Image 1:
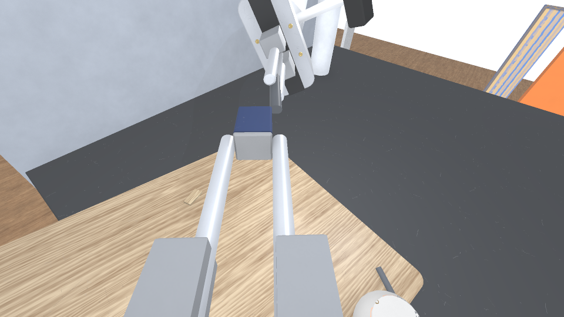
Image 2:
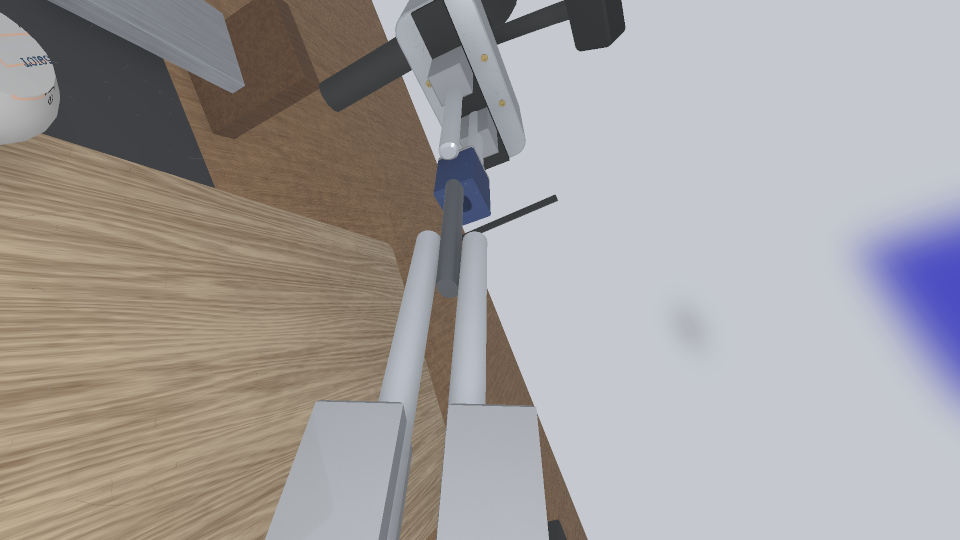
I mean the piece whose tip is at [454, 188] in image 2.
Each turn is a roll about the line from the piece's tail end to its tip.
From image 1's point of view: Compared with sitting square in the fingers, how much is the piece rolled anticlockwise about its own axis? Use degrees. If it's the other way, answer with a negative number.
-24
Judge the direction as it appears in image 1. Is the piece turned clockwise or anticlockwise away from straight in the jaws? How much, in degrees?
clockwise, 24°
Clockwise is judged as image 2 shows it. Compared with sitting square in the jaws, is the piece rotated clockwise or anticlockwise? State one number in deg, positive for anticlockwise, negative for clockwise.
24
